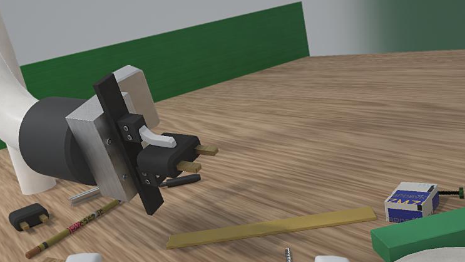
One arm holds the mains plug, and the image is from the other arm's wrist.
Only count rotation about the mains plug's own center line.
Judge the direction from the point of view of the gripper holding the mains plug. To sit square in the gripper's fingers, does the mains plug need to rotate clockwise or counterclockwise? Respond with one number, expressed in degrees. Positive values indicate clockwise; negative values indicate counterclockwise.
+5
